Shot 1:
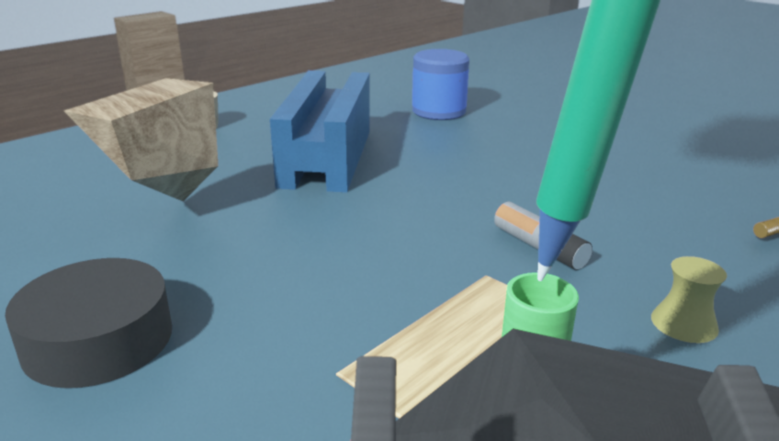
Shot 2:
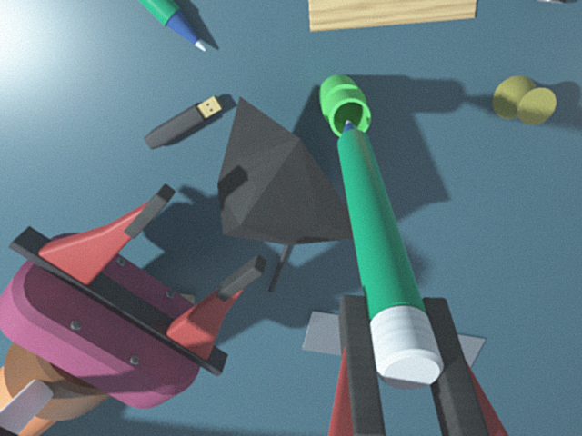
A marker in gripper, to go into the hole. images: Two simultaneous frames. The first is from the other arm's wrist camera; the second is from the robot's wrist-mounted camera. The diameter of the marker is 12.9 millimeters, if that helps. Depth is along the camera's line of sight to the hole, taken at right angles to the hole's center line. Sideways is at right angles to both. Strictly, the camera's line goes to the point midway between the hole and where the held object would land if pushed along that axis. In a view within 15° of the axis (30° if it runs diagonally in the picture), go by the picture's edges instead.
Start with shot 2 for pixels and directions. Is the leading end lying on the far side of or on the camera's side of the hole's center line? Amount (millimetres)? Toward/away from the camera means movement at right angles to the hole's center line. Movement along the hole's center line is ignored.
Camera's side, 0.8 mm
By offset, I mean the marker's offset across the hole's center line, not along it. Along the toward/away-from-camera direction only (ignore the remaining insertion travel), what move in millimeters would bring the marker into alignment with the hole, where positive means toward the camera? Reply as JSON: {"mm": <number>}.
{"mm": -0.8}
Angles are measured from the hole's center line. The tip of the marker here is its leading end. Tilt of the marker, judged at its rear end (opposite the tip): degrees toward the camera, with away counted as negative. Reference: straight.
-7°
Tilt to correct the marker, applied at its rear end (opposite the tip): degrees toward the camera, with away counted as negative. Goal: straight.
7°
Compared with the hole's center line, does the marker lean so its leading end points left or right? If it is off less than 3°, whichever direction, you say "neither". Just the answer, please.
Right
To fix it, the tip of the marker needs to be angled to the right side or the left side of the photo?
It needs to be angled to the left side.
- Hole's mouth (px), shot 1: (542, 291)
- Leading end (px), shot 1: (540, 279)
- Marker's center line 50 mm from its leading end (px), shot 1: (593, 104)
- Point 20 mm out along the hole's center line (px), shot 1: (551, 225)
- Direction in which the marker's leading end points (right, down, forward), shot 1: [-0.11, 0.82, 0.56]
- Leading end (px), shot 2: (348, 121)
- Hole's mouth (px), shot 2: (350, 119)
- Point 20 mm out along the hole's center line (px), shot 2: (356, 130)
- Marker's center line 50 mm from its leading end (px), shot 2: (361, 177)
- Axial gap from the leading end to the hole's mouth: 4.4 mm
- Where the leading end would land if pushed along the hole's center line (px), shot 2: (346, 119)
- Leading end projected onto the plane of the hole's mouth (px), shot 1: (538, 293)
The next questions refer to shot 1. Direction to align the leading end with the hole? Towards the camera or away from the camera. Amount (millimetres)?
Away, 1.4 mm
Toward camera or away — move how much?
1.4 mm away from the camera.
